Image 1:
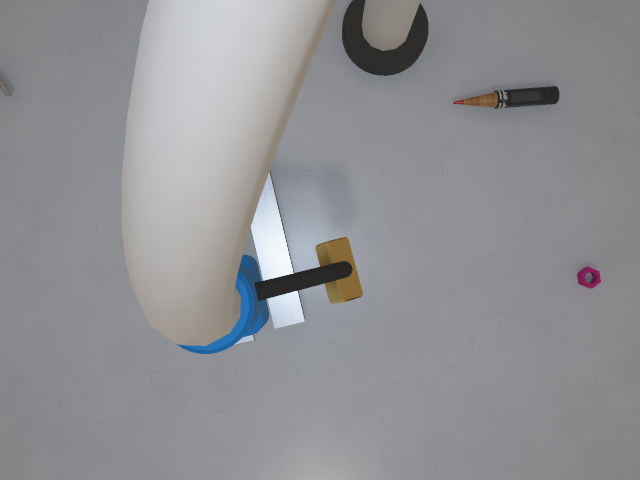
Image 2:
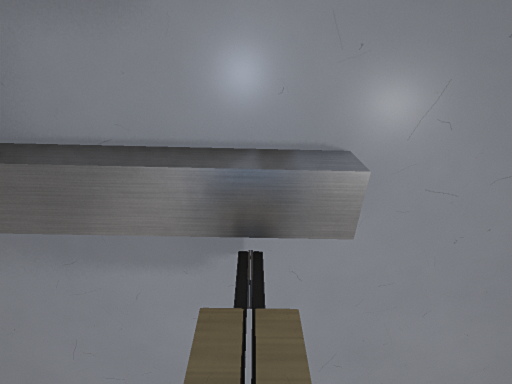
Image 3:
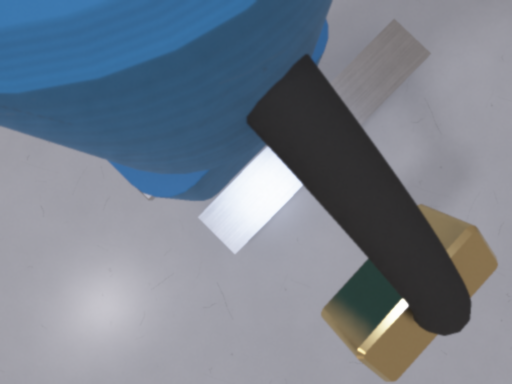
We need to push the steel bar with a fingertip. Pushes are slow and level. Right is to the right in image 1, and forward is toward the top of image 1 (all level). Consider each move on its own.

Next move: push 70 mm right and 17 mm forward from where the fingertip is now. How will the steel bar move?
It slides, and turns counterclockwise by about 35° (seen from above).

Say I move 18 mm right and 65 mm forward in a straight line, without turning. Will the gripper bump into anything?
Yes.

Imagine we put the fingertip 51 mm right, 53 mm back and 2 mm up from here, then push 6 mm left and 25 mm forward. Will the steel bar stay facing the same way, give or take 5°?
Yes
